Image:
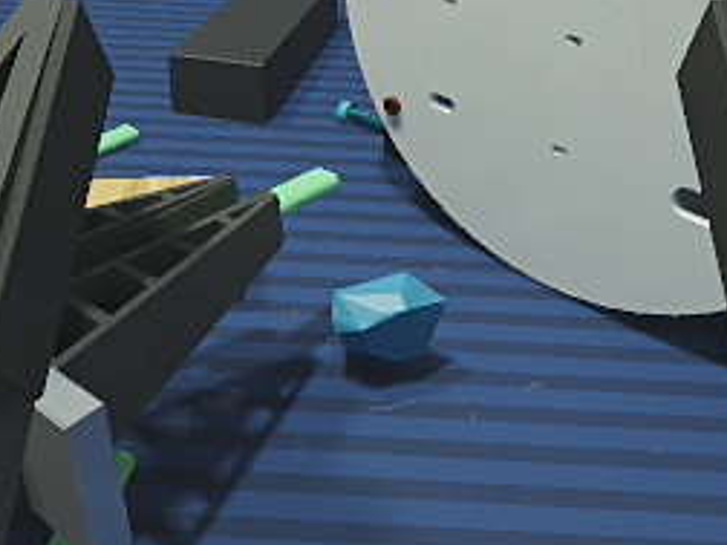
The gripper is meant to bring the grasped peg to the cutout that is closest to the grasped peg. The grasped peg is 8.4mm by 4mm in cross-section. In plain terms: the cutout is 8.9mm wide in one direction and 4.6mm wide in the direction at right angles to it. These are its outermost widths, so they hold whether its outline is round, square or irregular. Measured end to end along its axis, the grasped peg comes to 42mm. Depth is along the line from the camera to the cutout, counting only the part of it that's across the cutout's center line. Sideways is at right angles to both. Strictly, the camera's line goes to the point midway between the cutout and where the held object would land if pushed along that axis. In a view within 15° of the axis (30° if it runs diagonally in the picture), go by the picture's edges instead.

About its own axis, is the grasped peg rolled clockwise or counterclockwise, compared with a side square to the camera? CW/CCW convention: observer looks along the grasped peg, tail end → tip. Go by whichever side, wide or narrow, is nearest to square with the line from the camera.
Clockwise
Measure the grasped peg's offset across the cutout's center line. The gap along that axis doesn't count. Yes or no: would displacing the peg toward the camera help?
No
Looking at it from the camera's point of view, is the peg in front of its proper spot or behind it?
front
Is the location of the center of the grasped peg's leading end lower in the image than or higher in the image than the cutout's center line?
Lower
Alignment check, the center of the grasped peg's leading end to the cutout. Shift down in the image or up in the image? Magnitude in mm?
3.2 mm up
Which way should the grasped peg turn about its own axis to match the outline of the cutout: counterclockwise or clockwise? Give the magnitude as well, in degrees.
Can't tell exactly from this view: probably between 27° clockwise and 4° counterclockwise. A closer look or another angle would help.
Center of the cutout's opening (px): (441, 102)
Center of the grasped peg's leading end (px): (326, 178)
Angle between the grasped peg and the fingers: 3°
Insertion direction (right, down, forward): [0.65, -0.27, 0.71]
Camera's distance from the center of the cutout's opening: 24.8 cm
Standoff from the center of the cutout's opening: 50.1 mm
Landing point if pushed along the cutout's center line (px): (455, 108)
